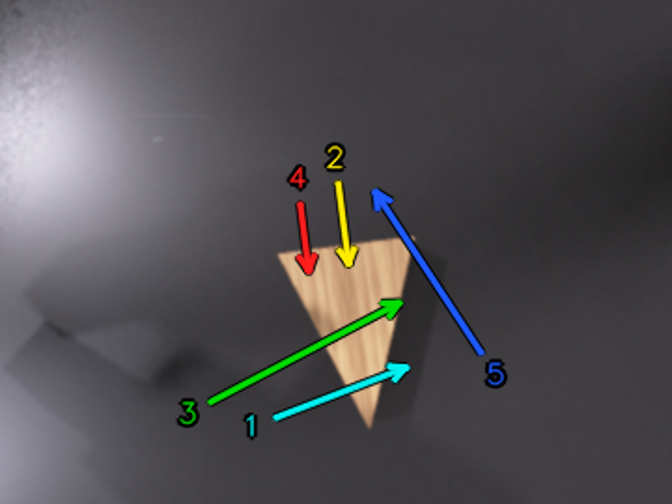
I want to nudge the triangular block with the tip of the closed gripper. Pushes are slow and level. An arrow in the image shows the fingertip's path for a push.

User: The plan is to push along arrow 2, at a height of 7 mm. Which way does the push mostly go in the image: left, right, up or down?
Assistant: down

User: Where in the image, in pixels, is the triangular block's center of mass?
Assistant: (355, 307)

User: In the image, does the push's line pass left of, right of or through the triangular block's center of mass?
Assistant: Through it

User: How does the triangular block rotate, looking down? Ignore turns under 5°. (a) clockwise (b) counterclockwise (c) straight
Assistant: c
